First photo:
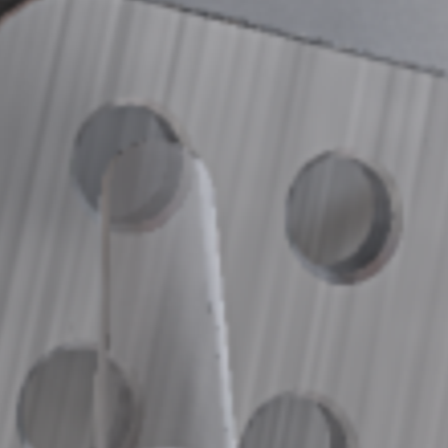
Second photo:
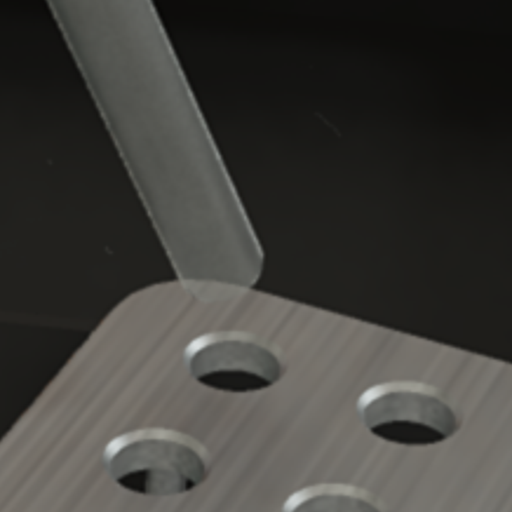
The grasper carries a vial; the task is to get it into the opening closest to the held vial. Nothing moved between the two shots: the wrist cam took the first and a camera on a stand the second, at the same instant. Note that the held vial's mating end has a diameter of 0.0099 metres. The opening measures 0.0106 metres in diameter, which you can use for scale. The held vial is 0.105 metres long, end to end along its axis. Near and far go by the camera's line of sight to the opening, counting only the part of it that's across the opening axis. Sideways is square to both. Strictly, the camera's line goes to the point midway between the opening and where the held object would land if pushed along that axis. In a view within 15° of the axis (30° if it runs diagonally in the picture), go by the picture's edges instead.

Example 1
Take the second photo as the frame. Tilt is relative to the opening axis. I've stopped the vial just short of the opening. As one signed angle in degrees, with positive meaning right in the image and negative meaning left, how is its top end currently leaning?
-20.2°

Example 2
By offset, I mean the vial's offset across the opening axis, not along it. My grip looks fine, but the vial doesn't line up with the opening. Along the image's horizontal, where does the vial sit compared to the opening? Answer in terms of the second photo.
To the left of it.

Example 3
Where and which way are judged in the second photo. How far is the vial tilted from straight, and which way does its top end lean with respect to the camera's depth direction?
12.4 degrees, top end toward the camera

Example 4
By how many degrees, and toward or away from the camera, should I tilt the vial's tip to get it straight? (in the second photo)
12.4 degrees, toward the camera.

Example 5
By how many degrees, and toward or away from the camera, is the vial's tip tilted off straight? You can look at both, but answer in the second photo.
12.4 degrees, away from the camera.
